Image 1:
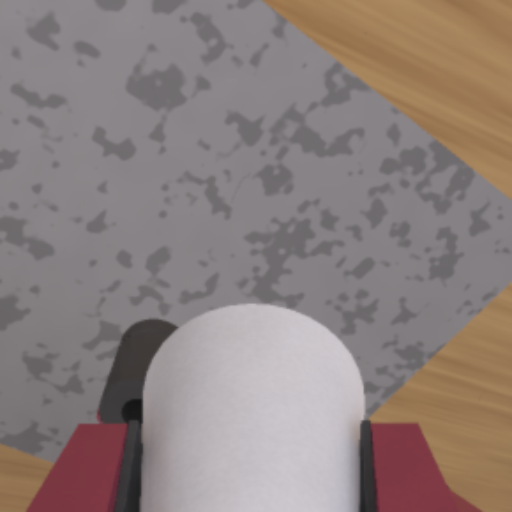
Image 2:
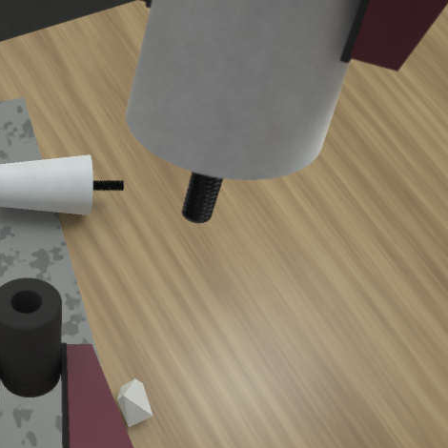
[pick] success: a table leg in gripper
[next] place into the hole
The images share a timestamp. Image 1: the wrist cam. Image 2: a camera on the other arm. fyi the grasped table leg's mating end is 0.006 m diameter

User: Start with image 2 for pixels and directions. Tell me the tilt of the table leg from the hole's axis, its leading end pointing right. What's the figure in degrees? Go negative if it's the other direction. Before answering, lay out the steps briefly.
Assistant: Leading end at (196, 214)
30 mm back along its center line: (242, 53)
If it were straight, that would be at (237, 52)
The difference has a component of 4.5 px right
At about 6.74 px/mm, that's 4.5 / 6.74 = 0.7 mm
Its back end leans asin(0.7 / 30) = 1° that way, so its leading end points left
=> -1

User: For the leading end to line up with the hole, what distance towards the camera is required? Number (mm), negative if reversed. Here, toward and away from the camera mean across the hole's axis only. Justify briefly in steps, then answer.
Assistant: Image 2: leading end at (196, 214), hole at (26, 301)
Image 1: leading end at (257, 346), hole at (139, 413)
Let g be the gap along the axis, d the offset away from image 2's camera, and s the offset to the right in image 2
s ≈ 32.6 mm
In image 2 it looks 15.1 mm out along the axis: 0.68 g + 0.71 d - 0.15 s = 15.1
In image 1 it looks -15.5 mm out along the axis: 0.53 g - 0.58 d - 0.61 s = -15.5
Solving: g = 19.1 mm, d = 9.9 mm
=> 9.9

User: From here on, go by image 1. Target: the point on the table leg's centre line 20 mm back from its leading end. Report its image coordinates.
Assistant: (254, 408)

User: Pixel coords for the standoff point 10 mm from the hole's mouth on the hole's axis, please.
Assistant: (131, 442)

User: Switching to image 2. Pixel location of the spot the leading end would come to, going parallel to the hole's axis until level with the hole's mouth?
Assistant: (178, 284)

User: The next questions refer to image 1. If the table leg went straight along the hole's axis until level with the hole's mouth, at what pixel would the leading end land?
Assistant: (261, 298)
